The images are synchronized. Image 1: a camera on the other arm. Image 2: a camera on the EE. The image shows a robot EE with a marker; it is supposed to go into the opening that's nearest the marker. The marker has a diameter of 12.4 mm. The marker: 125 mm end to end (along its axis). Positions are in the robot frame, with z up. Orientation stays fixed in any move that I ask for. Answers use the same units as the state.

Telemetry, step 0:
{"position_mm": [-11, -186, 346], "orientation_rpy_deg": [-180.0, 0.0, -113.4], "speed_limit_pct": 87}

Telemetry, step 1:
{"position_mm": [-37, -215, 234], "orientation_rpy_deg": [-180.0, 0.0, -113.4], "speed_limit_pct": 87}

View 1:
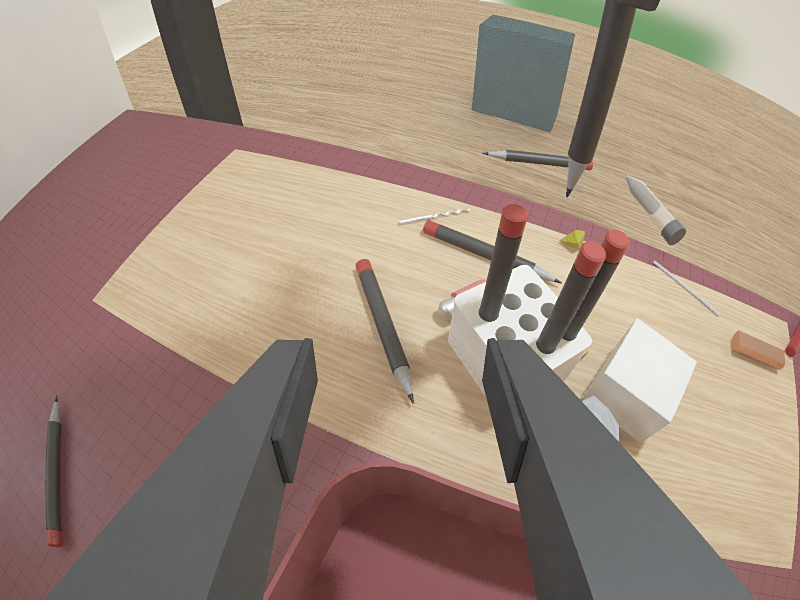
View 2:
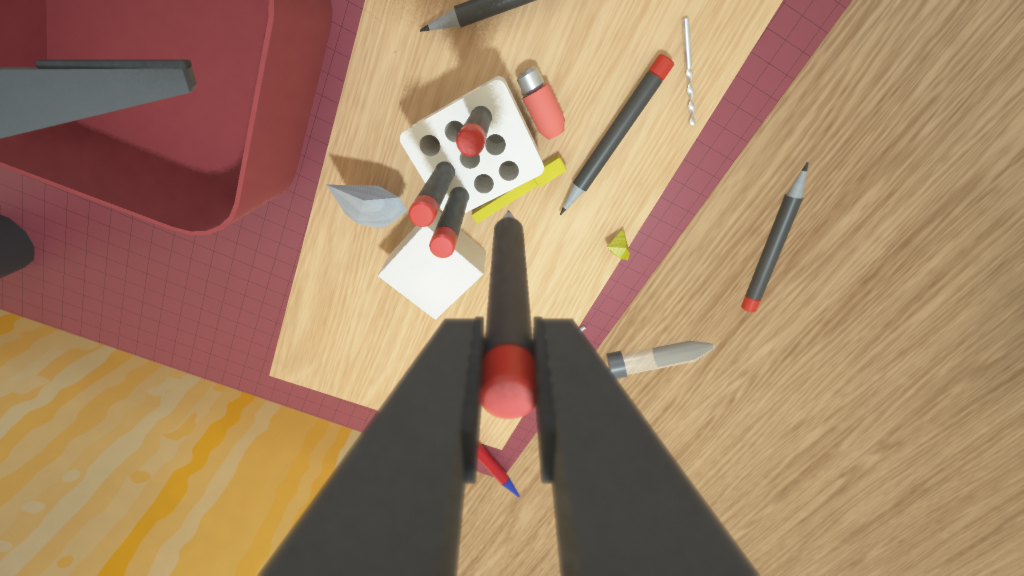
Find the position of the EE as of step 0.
[-11, -186, 346]
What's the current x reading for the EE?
-37
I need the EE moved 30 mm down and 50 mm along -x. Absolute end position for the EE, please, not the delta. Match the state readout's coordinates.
[-87, -215, 204]
